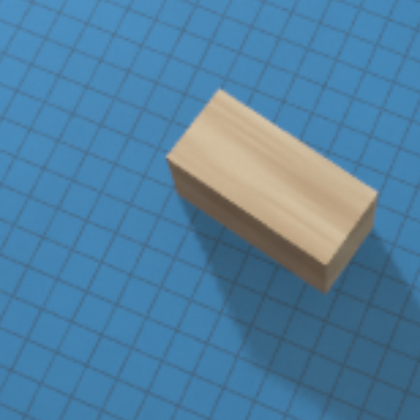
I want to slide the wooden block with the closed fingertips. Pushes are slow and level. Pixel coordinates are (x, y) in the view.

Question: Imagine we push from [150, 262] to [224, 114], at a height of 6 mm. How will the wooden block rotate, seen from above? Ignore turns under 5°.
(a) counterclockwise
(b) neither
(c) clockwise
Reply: c
